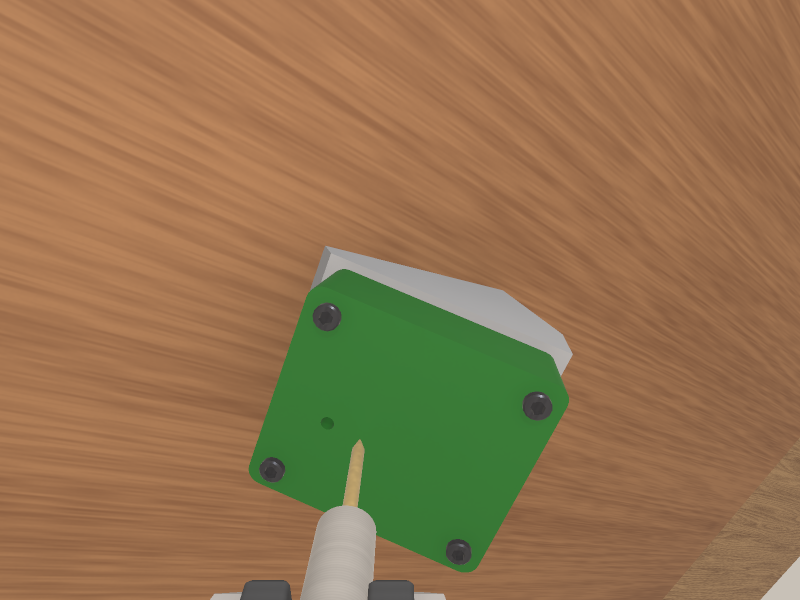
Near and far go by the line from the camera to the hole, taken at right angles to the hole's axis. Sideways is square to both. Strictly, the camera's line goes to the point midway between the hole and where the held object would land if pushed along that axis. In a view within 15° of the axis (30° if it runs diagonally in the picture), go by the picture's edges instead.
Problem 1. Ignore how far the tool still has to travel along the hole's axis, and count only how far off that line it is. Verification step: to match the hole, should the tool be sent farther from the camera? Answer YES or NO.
YES
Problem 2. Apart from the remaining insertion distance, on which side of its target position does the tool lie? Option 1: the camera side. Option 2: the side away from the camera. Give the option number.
1
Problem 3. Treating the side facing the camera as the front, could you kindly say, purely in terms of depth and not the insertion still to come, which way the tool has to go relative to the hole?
Toward the back
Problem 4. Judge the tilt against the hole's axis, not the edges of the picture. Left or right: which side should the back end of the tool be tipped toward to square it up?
Left
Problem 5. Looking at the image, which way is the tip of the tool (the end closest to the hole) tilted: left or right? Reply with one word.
left
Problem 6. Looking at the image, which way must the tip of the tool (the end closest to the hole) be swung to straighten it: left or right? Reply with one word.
right
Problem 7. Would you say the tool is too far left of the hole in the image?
No
